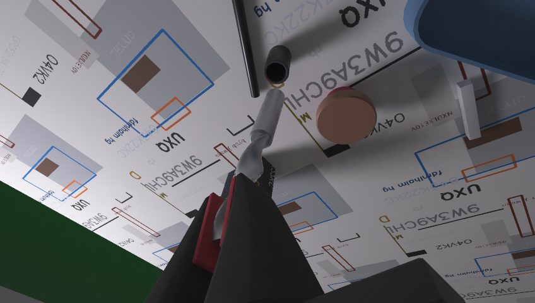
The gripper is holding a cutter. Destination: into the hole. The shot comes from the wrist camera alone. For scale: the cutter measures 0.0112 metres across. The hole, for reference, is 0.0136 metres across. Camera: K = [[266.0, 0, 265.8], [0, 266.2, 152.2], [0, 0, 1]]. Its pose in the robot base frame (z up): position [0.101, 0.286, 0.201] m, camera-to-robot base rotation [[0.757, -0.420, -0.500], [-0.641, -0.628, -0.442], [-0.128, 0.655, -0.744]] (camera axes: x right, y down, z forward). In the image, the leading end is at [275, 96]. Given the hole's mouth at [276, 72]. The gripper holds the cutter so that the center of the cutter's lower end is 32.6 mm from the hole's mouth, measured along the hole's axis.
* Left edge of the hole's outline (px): [266, 70]
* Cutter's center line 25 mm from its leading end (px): [267, 118]
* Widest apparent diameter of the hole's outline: 20 px
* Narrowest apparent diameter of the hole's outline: 19 px
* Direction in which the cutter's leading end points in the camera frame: [0.19, -0.62, 0.76]
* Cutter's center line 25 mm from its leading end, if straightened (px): [270, 120]
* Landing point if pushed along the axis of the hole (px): [280, 72]
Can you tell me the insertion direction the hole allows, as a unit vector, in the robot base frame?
[0.00, 0.00, -1.00]
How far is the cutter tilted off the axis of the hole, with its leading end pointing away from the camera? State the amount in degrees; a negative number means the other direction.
1
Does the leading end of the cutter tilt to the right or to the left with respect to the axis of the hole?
Right
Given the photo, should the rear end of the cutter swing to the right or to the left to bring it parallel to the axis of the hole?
Right
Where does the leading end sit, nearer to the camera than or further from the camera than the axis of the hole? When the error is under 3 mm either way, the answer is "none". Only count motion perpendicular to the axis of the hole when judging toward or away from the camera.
none
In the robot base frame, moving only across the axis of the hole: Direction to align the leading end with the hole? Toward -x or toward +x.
-x
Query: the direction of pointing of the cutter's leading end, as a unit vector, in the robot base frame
[0.03, -0.07, -1.00]
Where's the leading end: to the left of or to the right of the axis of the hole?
Right
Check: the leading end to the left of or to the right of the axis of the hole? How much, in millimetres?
3.0 mm right
